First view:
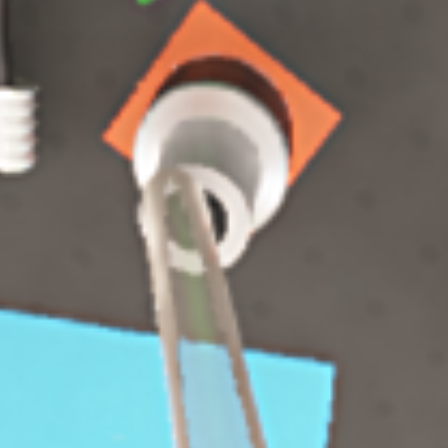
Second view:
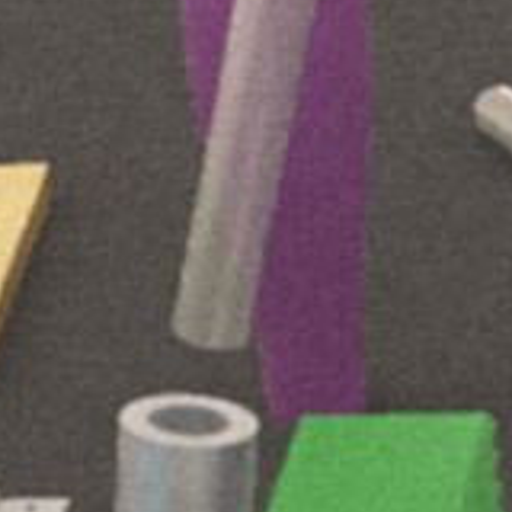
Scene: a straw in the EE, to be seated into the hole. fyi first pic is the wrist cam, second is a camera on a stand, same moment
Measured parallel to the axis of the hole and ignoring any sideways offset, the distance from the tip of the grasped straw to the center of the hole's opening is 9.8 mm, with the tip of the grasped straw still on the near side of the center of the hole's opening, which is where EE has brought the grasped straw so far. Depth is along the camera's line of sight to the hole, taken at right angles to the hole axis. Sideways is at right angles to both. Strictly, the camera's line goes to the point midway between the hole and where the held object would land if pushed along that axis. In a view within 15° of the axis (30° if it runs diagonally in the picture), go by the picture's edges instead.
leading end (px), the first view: (173, 198)
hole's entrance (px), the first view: (195, 220)
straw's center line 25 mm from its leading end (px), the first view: (182, 246)
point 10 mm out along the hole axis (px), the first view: (189, 238)
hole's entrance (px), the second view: (188, 420)
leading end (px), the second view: (209, 332)
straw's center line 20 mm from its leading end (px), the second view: (237, 191)
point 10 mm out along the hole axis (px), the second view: (193, 346)
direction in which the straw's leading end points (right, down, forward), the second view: [-0.14, 0.92, 0.36]
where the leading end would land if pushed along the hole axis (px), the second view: (205, 404)
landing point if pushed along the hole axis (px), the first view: (179, 181)
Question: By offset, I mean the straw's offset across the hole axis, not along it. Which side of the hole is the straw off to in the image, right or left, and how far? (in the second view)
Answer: Right, 2.0 mm
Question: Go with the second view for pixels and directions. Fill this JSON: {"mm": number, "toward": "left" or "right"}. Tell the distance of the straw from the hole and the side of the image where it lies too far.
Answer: {"mm": 2.0, "toward": "right"}
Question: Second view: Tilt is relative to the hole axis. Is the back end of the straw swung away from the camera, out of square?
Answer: No
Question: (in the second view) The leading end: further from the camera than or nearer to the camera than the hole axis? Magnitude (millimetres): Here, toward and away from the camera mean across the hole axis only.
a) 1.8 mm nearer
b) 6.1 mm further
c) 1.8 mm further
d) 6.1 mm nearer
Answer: b
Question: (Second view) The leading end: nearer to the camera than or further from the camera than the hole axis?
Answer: further
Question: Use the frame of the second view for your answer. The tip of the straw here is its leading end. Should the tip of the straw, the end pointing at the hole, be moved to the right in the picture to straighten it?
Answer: Yes
